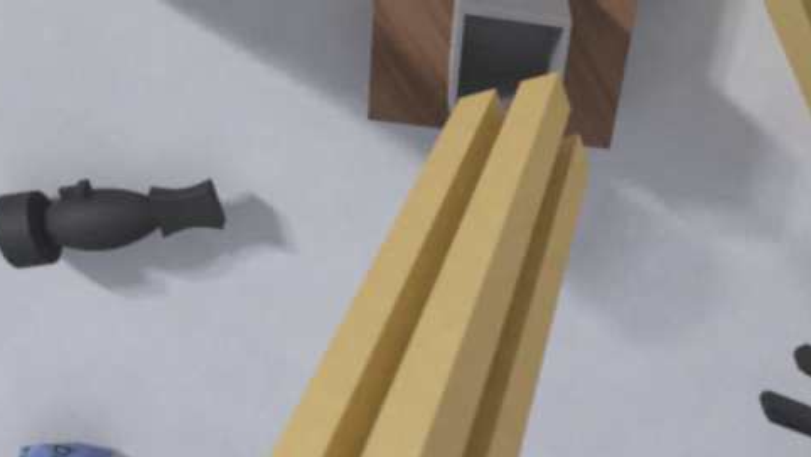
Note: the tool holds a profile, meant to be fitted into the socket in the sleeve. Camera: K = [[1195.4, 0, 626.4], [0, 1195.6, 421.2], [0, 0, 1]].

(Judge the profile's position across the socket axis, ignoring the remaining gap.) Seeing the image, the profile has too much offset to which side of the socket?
The right
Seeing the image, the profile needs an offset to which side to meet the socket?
The left
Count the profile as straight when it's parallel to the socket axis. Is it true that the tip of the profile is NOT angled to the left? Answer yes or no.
yes
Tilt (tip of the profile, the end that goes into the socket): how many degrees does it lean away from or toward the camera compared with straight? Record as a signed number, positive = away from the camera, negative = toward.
5°
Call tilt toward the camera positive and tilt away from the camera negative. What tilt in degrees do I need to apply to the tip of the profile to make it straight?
+5°
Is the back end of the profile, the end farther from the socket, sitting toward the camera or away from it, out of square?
Toward the camera
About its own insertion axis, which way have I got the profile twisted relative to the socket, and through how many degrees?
Counterclockwise, through 27 degrees.
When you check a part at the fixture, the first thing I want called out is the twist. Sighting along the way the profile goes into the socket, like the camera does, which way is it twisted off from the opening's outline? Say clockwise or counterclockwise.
counterclockwise
